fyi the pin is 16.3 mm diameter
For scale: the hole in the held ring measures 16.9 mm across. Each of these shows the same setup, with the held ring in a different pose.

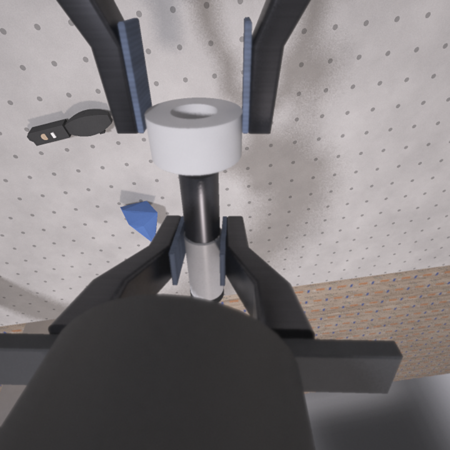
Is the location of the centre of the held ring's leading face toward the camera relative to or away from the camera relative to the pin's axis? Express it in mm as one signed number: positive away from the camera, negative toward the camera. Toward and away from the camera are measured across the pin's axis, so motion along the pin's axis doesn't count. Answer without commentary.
0.0
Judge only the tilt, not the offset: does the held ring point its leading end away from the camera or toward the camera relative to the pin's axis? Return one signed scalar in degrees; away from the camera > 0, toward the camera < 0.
0
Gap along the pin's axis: 6.3 mm

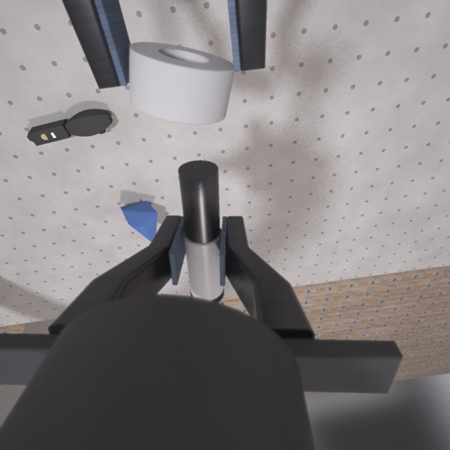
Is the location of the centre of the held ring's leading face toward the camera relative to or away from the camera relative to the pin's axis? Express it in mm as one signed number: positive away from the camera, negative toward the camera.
3.7
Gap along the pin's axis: 23.7 mm

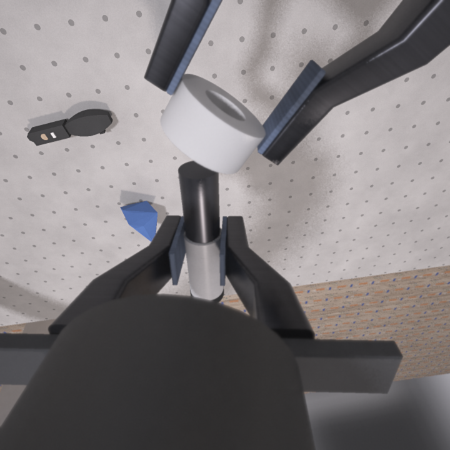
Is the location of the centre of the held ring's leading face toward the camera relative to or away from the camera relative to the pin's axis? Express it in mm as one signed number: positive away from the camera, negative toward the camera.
-0.9
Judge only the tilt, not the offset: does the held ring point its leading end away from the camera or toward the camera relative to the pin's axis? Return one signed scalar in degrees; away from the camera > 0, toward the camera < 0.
5
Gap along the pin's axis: 11.2 mm

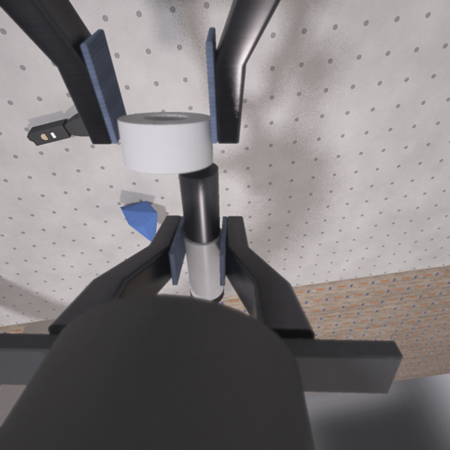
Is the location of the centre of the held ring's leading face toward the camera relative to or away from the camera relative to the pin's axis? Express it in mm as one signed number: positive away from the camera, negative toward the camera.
1.9
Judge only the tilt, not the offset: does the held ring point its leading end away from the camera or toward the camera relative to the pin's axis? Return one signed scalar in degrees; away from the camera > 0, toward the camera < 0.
-10
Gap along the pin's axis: 3.3 mm

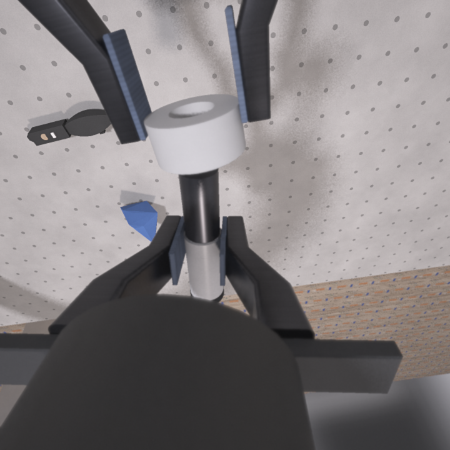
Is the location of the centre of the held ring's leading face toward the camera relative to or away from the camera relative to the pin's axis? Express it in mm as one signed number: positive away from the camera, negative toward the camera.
-0.3
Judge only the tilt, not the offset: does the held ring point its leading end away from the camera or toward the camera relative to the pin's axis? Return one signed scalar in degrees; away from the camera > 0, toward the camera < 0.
-2
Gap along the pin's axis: 7.0 mm

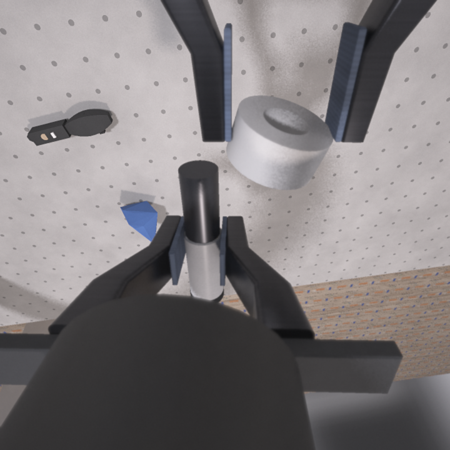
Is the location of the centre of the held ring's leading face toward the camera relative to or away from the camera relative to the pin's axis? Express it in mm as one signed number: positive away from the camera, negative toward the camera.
-2.7
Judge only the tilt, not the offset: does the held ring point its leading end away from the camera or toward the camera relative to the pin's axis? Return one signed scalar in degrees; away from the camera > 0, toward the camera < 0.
9
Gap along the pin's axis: 5.3 mm

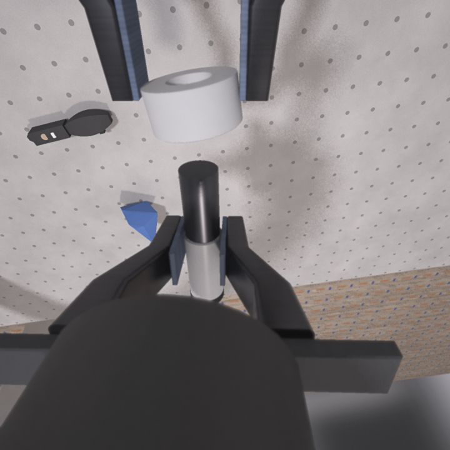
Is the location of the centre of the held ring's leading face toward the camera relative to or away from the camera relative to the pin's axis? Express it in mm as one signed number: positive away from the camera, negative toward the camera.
5.5
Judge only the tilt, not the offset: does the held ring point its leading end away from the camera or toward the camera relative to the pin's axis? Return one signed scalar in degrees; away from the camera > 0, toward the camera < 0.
-1
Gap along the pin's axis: 16.0 mm

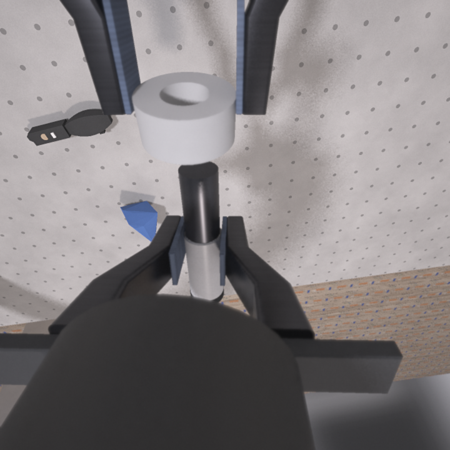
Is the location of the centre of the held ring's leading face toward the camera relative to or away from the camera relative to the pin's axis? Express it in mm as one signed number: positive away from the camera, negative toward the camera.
0.4
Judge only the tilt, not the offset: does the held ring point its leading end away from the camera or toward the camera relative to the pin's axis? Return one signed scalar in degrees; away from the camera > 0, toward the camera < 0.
11
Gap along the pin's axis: 13.4 mm
